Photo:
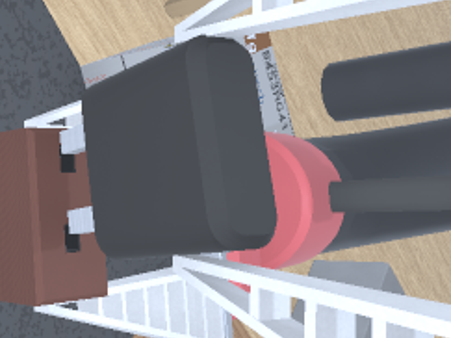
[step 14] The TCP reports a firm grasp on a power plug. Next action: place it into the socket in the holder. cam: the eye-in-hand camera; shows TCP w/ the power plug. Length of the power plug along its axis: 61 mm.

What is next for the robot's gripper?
Swing the power plug's back end 6 deg down in the image and 8 deg away from the camera, pivoting on its tip. Shift the power plug 0.0043 m down in the image and 0.0011 m away from the camera. Then slide it straight in.

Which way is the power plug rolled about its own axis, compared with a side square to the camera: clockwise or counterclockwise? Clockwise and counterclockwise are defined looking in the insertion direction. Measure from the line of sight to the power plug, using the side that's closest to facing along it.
Clockwise

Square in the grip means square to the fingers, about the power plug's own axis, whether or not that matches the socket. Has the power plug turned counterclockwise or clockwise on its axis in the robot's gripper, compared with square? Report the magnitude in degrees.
0 deg
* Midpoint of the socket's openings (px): [69, 198]
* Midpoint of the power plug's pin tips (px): [69, 182]
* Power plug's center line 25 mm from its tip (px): [127, 167]
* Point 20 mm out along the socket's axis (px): [123, 195]
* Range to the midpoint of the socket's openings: 20.1 cm
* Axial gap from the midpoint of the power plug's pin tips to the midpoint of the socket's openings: 0.0016 m
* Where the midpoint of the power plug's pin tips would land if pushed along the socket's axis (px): [65, 183]
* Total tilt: 10 deg
